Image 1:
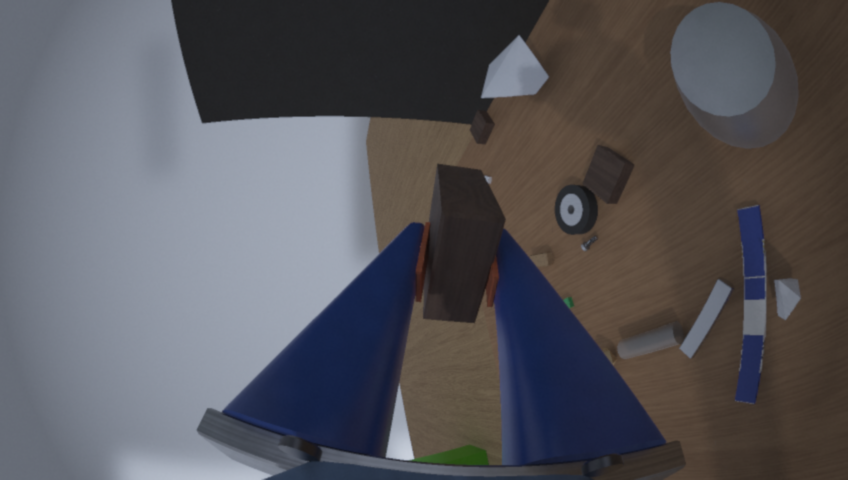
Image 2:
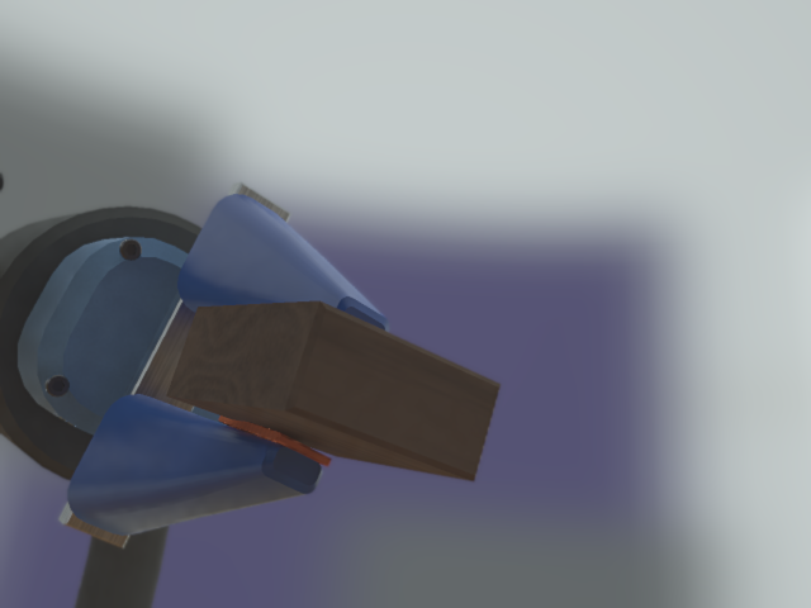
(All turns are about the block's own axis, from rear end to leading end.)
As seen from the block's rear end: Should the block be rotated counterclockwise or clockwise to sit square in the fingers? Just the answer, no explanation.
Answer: counterclockwise

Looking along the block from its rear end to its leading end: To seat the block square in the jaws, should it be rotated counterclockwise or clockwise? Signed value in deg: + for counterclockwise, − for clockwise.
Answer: +6

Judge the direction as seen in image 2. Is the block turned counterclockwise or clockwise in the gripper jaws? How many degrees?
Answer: 6 degrees counterclockwise

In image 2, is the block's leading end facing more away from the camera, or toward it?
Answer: toward

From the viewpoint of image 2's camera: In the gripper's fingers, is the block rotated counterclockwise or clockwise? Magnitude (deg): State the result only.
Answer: 6 degrees counterclockwise

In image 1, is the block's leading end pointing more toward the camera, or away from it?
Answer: away
